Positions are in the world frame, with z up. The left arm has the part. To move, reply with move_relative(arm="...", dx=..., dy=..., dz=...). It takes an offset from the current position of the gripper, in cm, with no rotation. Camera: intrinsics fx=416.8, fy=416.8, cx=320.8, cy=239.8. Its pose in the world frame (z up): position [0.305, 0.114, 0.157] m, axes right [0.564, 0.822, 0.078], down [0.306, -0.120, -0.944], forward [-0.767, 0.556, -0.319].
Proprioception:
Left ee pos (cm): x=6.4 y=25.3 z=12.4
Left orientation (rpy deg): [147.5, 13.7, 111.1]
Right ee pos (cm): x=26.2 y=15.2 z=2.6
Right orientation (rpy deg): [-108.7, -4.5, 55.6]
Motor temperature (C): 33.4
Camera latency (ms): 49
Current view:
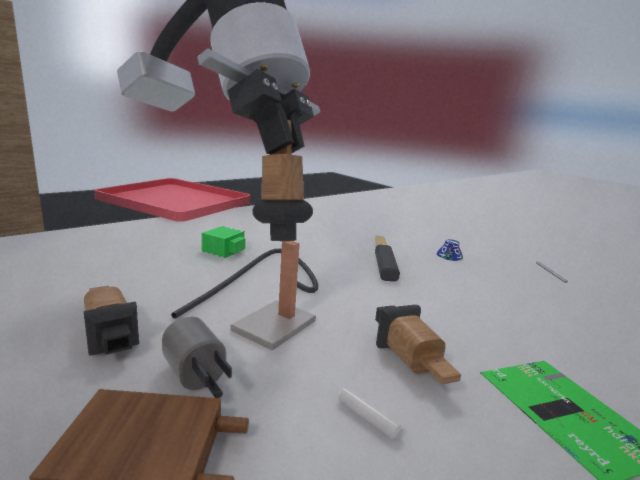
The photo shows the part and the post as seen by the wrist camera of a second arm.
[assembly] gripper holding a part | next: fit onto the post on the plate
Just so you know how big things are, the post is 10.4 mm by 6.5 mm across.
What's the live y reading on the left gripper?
25.3 cm
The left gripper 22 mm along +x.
move_relative(arm="left", dx=2.2, dy=0.0, dz=0.0)
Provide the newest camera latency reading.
49 ms
